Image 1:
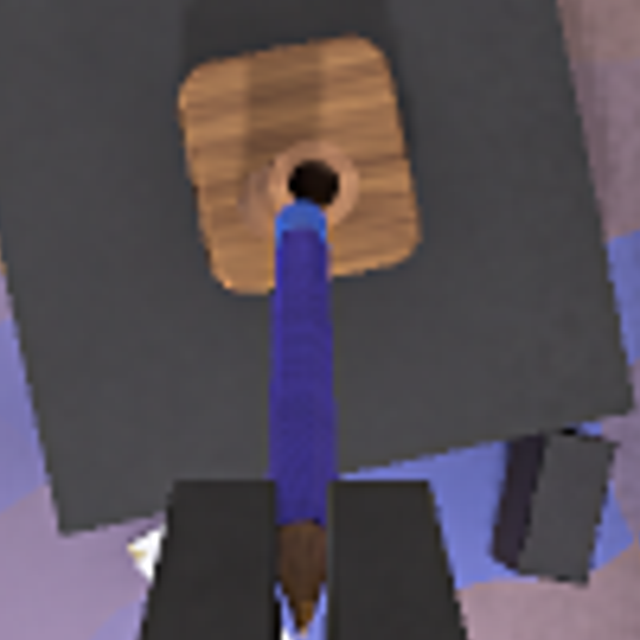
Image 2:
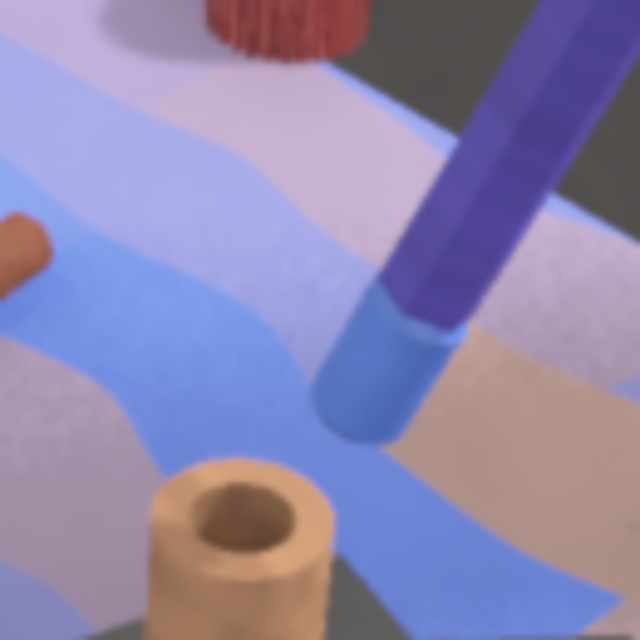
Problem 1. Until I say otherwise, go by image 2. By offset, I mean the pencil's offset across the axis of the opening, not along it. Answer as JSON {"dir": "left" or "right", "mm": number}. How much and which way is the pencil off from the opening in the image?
{"dir": "right", "mm": 7.0}

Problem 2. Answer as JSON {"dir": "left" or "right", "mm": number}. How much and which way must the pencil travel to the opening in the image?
{"dir": "left", "mm": 7.0}

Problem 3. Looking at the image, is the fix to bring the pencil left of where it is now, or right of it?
The fix is to bring it left.

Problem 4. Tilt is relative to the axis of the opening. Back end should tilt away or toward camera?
toward

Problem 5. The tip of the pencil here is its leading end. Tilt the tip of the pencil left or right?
Right
